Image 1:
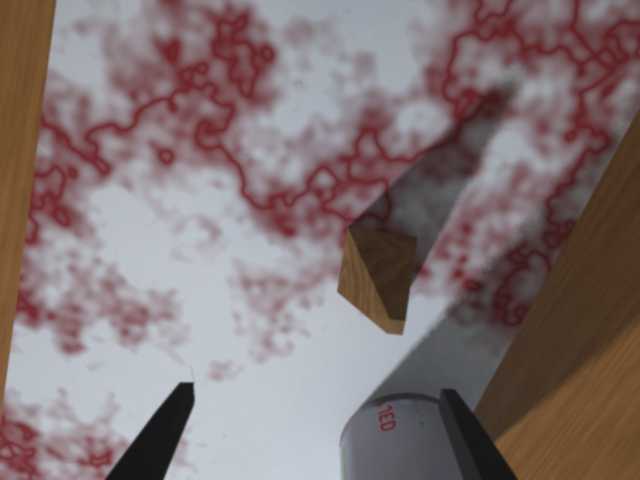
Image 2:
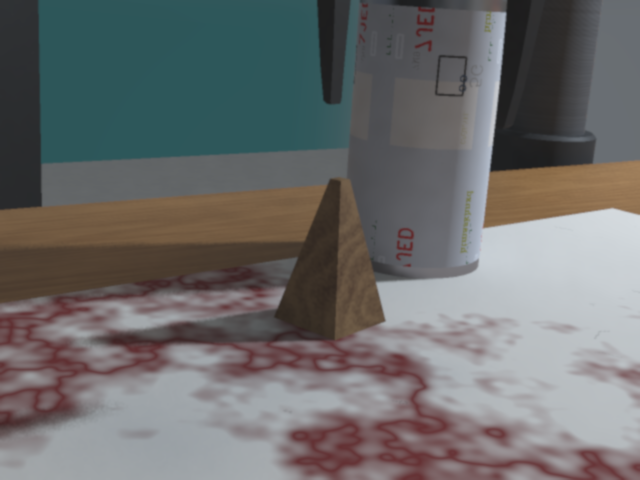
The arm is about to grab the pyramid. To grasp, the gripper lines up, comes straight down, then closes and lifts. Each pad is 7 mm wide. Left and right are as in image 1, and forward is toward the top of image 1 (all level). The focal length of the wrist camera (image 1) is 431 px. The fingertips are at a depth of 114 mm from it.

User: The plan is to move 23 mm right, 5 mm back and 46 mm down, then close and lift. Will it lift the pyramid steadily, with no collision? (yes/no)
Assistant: no

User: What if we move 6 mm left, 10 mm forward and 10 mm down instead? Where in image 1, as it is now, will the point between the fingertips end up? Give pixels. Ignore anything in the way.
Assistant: (295, 341)

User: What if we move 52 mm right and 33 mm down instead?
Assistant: (474, 332)
